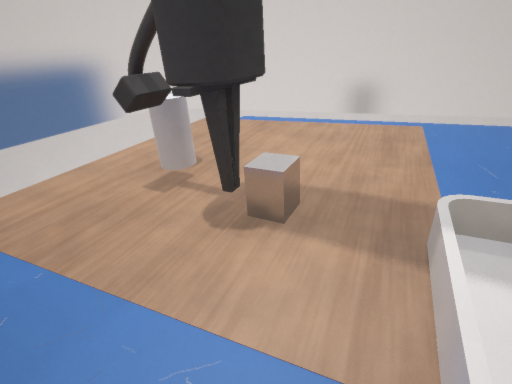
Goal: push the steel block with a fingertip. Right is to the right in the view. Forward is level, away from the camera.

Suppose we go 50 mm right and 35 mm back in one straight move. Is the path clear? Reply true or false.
false
